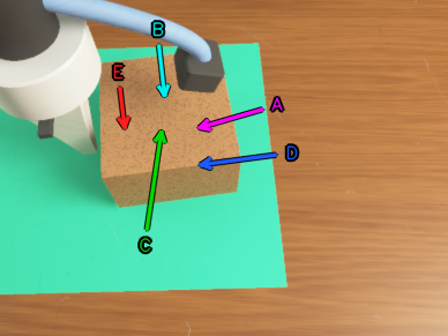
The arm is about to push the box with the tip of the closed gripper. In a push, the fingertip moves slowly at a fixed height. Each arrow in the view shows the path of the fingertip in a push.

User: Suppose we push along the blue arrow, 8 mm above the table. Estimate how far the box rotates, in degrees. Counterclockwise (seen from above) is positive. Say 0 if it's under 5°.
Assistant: -10
